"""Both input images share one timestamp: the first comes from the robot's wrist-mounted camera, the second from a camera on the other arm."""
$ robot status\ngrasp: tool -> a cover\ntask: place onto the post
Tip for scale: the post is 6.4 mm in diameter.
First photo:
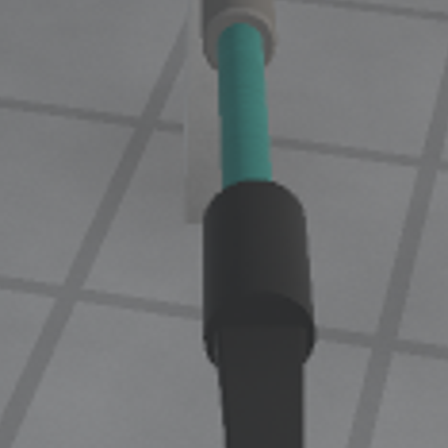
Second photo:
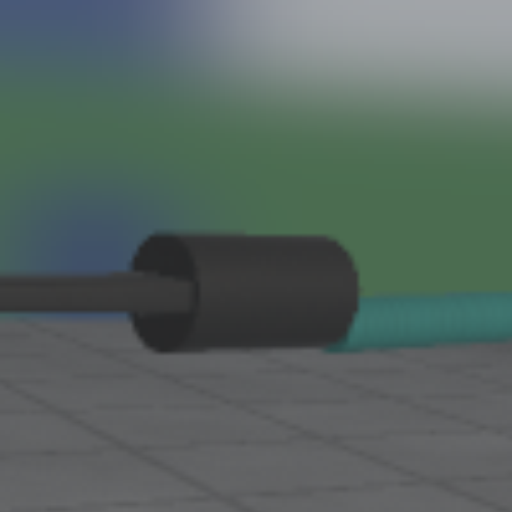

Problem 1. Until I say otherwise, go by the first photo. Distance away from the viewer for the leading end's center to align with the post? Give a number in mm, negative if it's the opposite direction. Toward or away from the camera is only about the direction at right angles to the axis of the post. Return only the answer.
+3.8
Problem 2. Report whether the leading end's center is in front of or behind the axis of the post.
in front
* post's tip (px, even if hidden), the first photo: x=250, y=244
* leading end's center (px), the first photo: x=254, y=224
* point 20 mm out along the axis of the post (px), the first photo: x=255, y=349
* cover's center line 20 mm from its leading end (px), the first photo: x=259, y=328
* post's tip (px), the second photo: x=330, y=325
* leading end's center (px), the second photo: x=323, y=291
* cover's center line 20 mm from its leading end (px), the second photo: x=177, y=292
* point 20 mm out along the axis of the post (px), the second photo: x=187, y=333
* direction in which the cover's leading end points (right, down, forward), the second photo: [0.73, 0.01, 0.69]
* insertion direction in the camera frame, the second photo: [0.72, -0.01, 0.69]
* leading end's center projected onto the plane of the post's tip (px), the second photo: x=334, y=291
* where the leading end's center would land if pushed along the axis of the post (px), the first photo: x=253, y=216
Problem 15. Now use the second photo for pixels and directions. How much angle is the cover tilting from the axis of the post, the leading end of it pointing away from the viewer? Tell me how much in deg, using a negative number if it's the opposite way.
0
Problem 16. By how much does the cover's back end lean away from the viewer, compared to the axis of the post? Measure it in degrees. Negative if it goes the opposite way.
0
